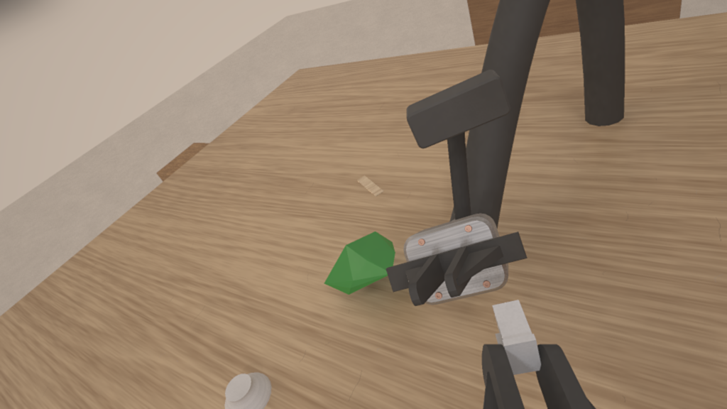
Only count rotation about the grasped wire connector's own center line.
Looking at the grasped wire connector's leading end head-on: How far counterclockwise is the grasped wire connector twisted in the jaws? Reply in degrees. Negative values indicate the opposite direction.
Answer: -17
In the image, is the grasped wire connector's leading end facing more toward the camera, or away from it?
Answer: away
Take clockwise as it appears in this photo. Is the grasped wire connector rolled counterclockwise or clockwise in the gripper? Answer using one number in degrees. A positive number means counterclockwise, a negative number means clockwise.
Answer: 17
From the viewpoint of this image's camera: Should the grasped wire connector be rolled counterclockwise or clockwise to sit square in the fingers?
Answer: clockwise
